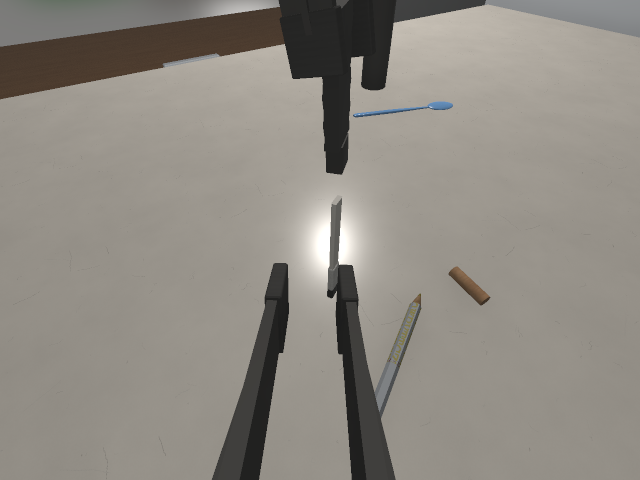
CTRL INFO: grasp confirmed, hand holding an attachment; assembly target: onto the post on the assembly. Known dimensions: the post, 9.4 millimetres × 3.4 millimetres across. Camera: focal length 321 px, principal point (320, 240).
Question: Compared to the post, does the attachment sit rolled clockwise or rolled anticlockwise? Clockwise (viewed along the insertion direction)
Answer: Anticlockwise

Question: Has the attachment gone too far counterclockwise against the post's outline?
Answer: Yes

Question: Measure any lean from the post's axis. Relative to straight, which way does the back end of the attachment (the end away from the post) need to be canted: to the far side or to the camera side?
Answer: Far side

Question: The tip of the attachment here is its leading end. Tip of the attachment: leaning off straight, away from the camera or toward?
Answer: Away

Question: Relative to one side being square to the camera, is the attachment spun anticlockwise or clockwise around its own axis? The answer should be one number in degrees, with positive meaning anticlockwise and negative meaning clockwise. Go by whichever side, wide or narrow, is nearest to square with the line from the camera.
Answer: -14.0

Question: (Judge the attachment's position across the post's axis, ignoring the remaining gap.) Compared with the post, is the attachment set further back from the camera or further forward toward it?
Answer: Further back

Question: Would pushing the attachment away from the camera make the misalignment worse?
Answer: Yes

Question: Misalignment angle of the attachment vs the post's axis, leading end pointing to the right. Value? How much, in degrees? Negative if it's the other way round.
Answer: 2.2

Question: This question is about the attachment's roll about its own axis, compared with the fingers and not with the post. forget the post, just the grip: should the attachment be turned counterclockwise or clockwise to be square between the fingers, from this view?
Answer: clockwise
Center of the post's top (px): (336, 200)
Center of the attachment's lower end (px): (337, 166)
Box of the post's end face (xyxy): [330, 194, 342, 205]
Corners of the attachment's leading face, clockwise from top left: (332, 157), (348, 159), (342, 175), (325, 172)
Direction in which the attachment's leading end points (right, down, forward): [0.04, 0.67, 0.74]
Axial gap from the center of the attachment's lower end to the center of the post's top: 18.5 mm
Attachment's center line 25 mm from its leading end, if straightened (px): (339, 126)
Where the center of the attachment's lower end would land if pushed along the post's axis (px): (336, 191)
